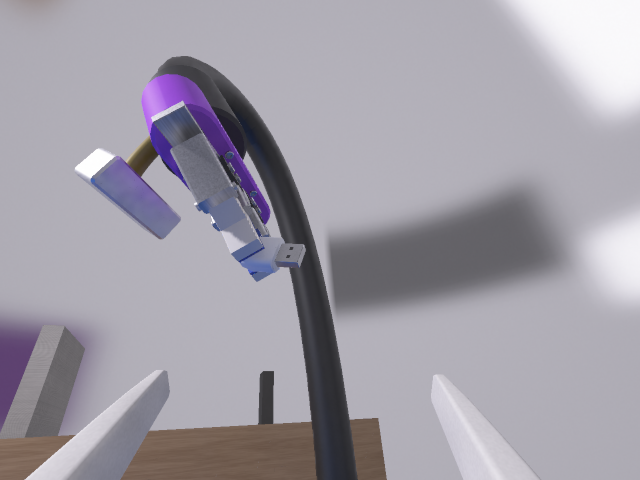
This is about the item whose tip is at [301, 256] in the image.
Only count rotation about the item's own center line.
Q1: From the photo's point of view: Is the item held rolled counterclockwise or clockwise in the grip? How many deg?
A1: 11° clockwise

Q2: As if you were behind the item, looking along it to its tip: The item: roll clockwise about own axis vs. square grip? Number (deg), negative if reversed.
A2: -11

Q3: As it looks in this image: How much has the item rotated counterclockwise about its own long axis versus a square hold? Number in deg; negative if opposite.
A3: -11

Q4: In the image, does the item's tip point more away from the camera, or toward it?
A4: toward
